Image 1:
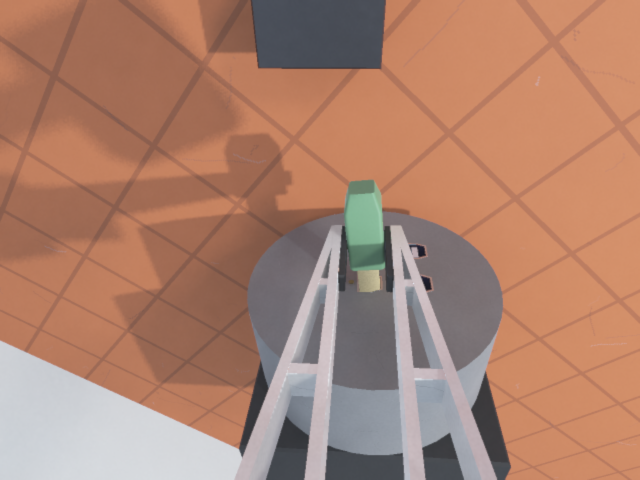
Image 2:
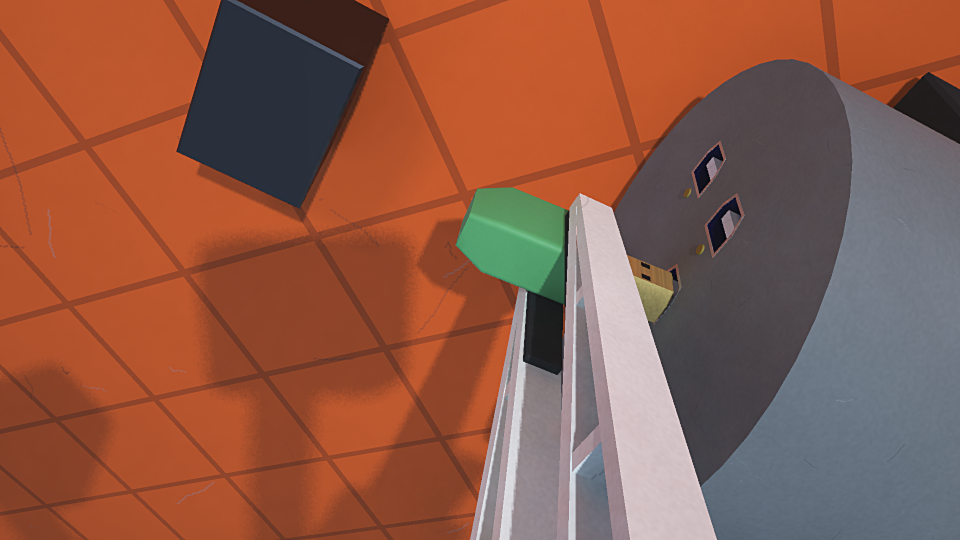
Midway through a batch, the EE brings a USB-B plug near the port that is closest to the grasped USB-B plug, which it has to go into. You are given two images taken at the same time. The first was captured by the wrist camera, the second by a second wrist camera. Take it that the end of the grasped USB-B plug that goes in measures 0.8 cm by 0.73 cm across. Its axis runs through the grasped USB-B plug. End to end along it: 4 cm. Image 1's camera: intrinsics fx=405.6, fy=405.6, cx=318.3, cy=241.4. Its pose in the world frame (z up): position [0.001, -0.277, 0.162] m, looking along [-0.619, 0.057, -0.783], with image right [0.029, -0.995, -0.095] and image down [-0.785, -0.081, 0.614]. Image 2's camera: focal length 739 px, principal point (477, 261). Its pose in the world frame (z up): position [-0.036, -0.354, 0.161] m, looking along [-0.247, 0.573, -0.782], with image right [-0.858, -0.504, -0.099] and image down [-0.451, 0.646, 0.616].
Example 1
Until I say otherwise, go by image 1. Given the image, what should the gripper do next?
Swing the USB-B plug's back end 4.3° right and 3.0° closer to the camera, pivoting on its tip. Move the USB-B plug 1.8 mm farther from the camera. Then guide it straight in.
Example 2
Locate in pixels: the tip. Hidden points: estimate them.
(369, 284)
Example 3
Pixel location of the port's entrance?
(369, 282)
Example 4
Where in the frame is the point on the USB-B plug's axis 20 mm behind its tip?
(366, 239)
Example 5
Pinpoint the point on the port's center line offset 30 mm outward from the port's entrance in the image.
(370, 215)
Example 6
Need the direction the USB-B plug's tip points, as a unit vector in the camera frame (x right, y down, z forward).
[0.13, 0.82, 0.56]
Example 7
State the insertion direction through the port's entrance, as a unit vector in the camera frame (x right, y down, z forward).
[0.07, 0.79, 0.61]
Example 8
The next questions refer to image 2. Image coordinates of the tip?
(663, 296)
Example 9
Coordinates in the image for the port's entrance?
(665, 291)
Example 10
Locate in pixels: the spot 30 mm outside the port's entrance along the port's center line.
(524, 228)
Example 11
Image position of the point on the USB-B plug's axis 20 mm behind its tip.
(566, 257)
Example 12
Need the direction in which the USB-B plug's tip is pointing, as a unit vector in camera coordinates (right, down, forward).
[0.92, 0.37, 0.10]
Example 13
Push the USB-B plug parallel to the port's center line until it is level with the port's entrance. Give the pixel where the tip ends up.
(666, 297)
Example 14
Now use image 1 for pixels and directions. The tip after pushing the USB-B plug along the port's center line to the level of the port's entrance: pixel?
(369, 286)
